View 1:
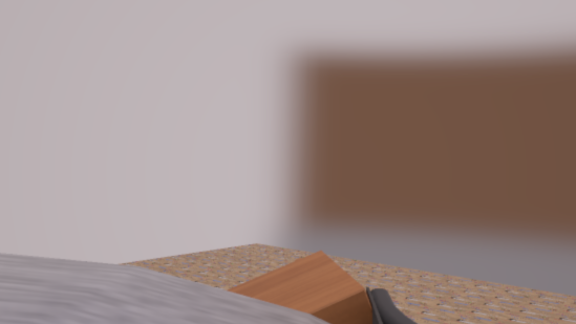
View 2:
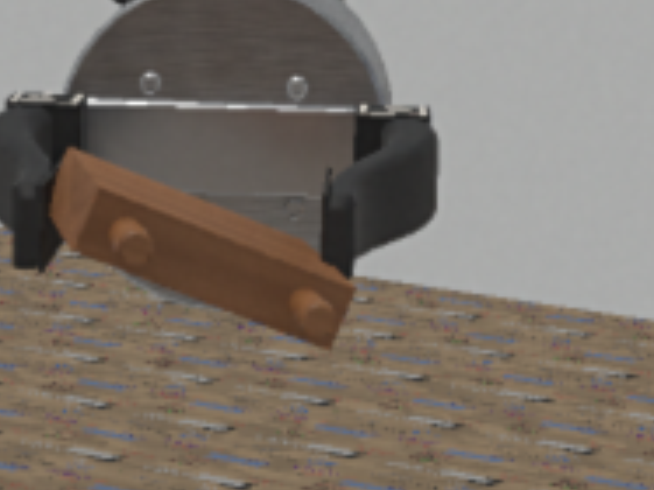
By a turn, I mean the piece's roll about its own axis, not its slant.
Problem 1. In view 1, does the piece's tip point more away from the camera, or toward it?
Away
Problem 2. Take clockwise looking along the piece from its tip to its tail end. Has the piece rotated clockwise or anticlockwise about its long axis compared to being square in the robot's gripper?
Clockwise
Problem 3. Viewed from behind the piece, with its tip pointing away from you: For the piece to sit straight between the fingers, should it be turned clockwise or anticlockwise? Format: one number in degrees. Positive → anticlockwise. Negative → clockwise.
-21.3
